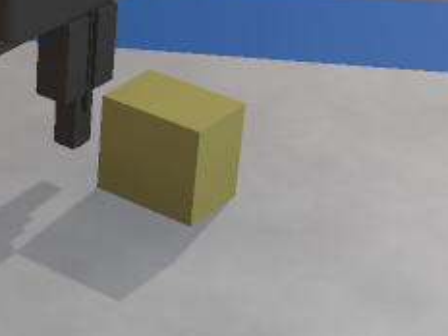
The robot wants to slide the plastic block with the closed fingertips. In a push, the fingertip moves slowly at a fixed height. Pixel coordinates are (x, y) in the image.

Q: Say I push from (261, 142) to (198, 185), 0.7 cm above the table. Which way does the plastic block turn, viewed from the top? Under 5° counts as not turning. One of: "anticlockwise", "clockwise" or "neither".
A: clockwise
